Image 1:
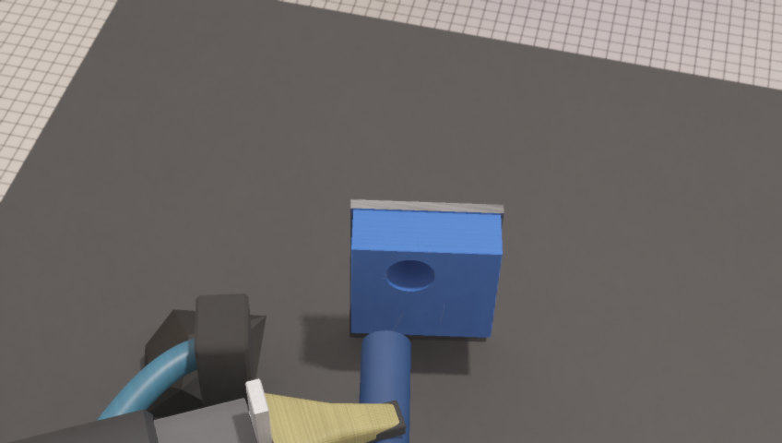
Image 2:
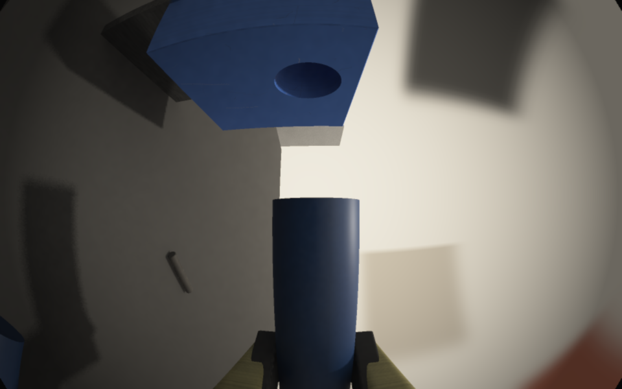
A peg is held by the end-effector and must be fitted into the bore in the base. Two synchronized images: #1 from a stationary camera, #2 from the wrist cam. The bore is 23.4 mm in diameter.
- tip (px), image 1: (386, 345)
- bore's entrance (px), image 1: (410, 275)
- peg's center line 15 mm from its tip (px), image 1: (385, 373)
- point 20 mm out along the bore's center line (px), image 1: (409, 309)
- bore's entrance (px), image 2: (307, 82)
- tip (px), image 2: (315, 200)
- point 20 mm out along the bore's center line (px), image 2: (308, 134)
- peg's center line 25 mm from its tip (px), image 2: (315, 294)
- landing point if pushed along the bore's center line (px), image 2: (313, 64)
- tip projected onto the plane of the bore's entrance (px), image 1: (388, 272)
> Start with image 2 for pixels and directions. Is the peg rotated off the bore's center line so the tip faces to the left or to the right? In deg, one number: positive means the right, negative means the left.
1
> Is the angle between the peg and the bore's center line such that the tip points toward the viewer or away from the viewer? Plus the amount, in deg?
0 degrees
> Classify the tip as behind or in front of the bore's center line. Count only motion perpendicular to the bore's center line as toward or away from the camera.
in front
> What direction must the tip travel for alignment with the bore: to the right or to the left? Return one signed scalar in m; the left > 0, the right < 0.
0.0019
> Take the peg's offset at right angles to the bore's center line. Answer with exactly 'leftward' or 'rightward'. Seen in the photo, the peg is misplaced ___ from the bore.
rightward
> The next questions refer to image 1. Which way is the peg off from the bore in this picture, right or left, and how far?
Left, 10.4 mm
